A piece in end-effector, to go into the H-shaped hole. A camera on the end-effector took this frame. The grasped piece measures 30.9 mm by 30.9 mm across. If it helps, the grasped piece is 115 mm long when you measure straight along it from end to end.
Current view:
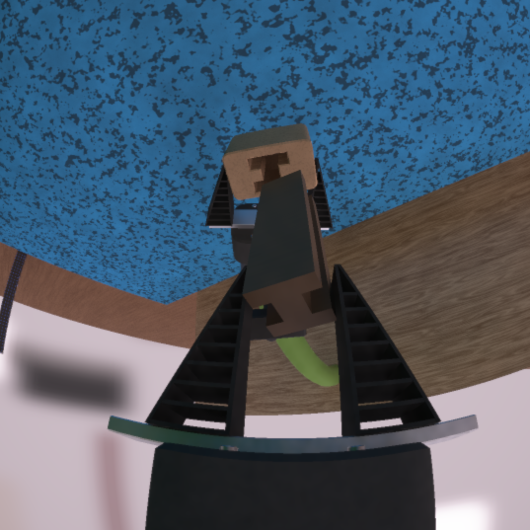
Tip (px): (289, 194)
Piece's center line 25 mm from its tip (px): (289, 209)
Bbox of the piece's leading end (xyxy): [263, 171, 314, 216]
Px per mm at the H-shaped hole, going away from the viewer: 1.1
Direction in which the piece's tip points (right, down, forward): [0.03, -0.62, 0.79]
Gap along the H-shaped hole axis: 26 mm
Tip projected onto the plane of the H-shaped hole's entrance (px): (288, 179)
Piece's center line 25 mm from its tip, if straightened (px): (290, 212)
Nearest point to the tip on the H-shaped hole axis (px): (269, 188)
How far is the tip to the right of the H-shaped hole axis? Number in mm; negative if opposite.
15
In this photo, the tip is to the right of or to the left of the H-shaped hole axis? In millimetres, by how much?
15 mm right
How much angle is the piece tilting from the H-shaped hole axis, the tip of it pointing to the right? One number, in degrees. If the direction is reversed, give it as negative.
1
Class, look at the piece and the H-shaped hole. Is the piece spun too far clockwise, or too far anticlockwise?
anticlockwise
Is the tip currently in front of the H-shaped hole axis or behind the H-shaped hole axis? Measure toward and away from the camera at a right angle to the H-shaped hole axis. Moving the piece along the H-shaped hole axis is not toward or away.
Behind
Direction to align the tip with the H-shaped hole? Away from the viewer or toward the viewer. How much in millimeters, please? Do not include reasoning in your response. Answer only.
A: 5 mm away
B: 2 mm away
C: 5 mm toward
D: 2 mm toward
C
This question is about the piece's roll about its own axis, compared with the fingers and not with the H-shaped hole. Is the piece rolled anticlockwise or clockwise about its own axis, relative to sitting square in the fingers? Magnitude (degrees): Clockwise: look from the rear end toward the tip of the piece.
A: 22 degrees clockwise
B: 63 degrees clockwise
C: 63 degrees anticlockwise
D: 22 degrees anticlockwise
D
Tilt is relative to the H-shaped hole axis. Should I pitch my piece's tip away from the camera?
No.
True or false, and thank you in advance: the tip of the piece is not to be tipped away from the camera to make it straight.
True
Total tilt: 5 degrees
